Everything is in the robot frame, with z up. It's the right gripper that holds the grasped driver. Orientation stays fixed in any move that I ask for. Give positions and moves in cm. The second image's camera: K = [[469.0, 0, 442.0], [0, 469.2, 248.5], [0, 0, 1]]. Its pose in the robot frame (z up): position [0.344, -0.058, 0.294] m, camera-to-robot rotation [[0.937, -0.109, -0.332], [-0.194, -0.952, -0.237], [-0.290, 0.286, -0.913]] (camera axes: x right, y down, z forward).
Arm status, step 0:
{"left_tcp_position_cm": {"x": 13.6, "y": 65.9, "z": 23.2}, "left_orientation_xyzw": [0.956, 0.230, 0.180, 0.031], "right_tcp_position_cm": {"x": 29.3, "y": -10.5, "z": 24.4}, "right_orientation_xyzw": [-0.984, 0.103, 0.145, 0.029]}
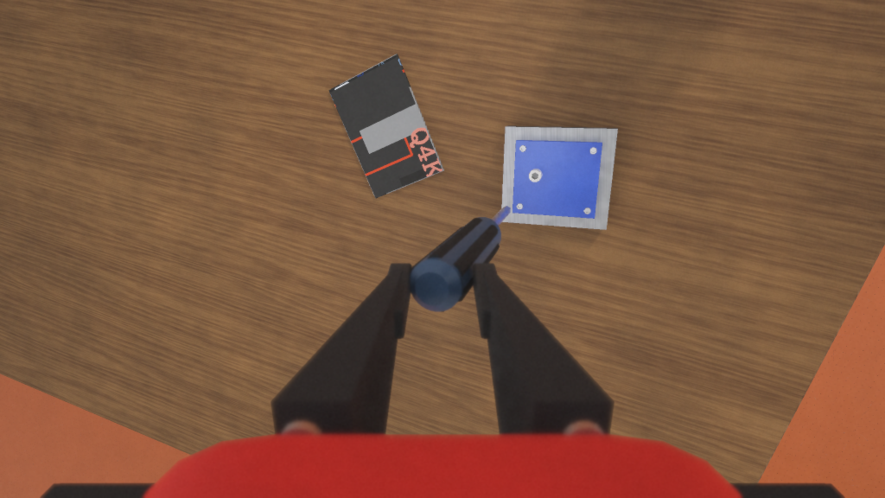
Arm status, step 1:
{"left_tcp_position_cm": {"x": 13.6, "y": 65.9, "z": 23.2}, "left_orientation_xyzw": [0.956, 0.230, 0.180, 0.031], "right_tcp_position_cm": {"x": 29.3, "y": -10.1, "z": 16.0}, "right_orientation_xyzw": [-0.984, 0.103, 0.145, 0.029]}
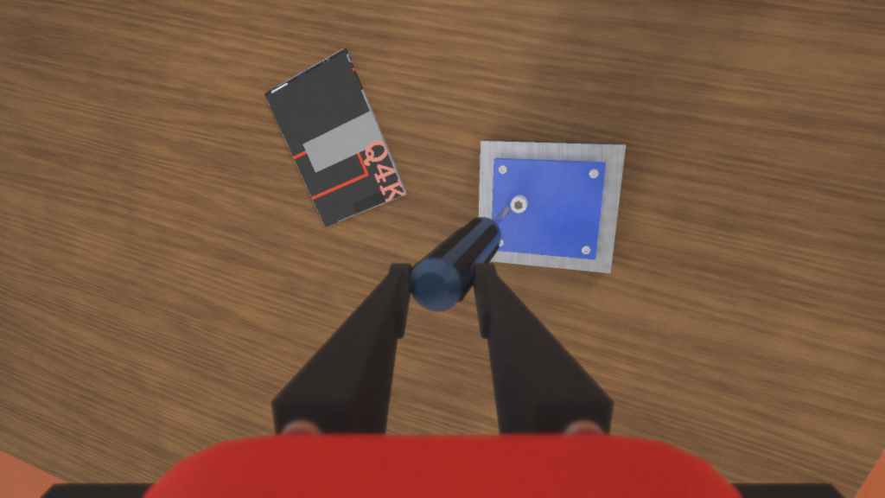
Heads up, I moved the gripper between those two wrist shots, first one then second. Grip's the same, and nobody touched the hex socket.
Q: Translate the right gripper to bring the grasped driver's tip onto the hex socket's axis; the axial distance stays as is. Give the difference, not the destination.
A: {"x": 0.7, "y": 0.2, "z": 0.0}
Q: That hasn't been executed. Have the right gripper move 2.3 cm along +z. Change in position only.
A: {"x": 0.0, "y": 0.0, "z": 2.3}
